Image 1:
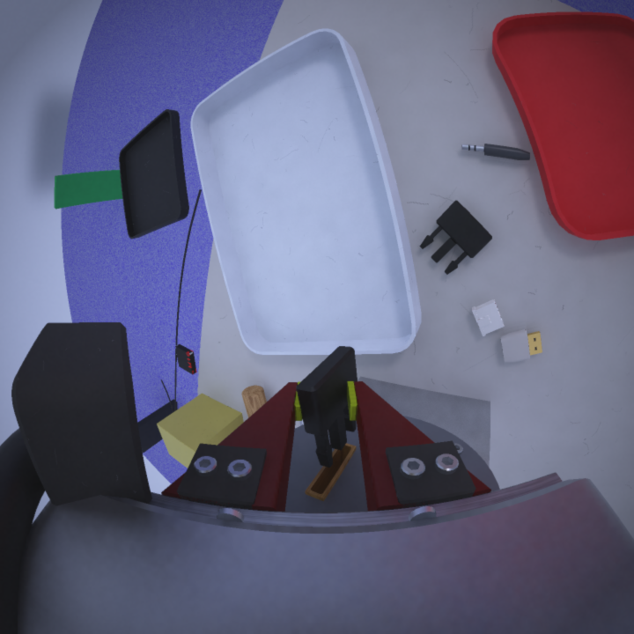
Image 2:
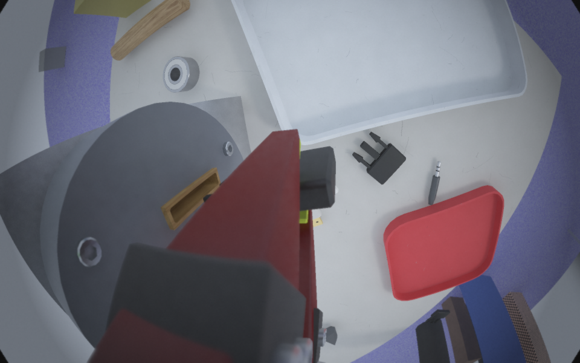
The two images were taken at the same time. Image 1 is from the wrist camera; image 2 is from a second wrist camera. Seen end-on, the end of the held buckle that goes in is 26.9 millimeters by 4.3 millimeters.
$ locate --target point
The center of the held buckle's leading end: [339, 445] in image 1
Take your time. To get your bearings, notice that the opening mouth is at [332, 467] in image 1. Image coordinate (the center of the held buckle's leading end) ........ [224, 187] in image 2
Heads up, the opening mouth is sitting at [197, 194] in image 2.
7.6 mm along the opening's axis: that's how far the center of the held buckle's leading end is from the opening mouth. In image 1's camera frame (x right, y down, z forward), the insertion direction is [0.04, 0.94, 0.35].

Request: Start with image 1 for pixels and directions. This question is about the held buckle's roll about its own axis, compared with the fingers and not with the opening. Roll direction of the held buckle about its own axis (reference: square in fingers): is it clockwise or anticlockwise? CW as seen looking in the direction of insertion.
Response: Clockwise
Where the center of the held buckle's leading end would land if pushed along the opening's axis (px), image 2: [206, 187]
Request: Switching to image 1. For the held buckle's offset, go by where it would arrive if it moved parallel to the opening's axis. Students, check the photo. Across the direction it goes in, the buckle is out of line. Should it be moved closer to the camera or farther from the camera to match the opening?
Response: Closer
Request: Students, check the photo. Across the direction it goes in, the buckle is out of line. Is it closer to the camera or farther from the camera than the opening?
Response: Farther
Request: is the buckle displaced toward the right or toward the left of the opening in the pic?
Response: toward the right
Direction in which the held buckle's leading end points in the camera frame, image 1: [0.14, 0.95, 0.29]
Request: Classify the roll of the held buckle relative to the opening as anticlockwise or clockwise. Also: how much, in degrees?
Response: Clockwise, 0.7 degrees
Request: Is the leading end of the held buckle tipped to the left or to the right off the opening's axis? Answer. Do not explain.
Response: Right
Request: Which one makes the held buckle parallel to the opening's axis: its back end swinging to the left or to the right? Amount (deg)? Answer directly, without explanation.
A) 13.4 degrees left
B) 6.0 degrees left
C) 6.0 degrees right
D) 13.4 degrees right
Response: C
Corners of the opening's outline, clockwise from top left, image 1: [341, 443], [352, 447], [321, 494], [309, 489]
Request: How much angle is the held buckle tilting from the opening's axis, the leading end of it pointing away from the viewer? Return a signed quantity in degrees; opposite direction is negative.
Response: -3.0
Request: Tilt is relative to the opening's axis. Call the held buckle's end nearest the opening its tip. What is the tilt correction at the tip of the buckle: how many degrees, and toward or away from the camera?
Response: 3.0° away from the camera
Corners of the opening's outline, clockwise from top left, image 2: [169, 209], [215, 171], [219, 183], [175, 224]
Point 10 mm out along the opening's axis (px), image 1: [332, 450]
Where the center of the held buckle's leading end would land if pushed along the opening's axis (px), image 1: [339, 458]
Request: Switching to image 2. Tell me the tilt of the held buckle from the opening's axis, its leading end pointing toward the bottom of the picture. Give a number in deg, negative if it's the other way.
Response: 6.0
